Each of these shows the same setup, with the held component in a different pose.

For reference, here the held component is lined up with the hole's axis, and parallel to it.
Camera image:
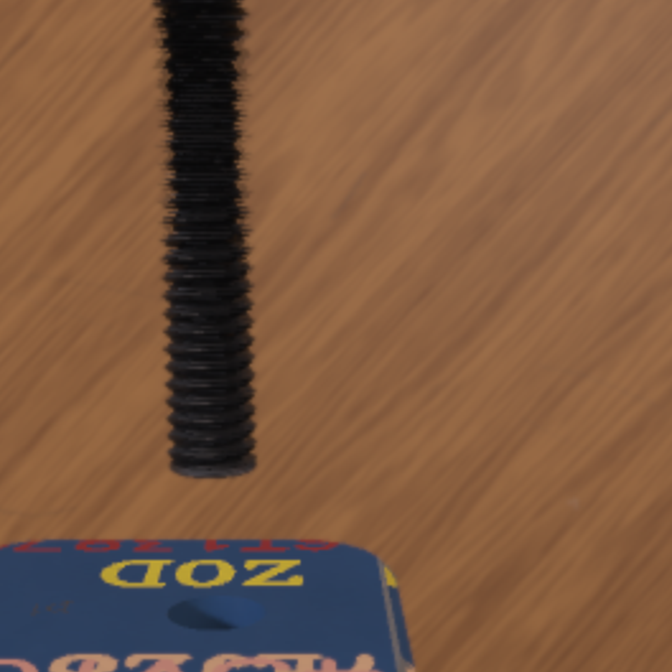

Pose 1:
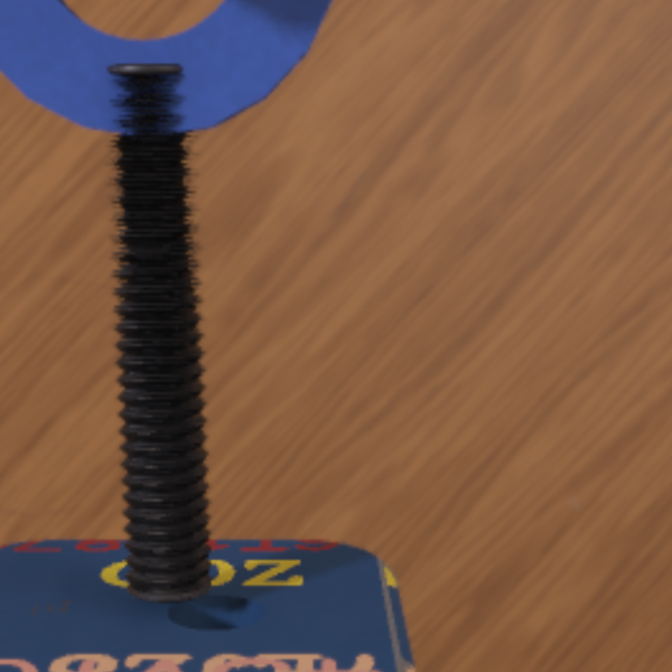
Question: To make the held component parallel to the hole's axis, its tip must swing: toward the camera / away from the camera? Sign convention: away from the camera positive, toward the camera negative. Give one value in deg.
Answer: 1.3

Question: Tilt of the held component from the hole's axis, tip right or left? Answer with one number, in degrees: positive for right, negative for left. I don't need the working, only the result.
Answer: 0.1
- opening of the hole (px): (216, 612)

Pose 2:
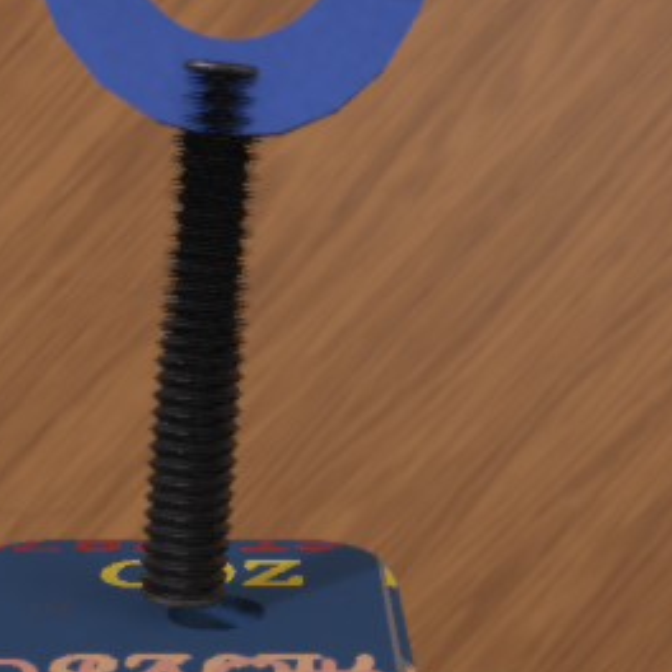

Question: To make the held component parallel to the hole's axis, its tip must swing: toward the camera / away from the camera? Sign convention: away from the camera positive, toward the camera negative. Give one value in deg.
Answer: 3.3

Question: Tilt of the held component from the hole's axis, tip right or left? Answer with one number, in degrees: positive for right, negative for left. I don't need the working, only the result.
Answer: -6.1
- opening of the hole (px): (216, 612)
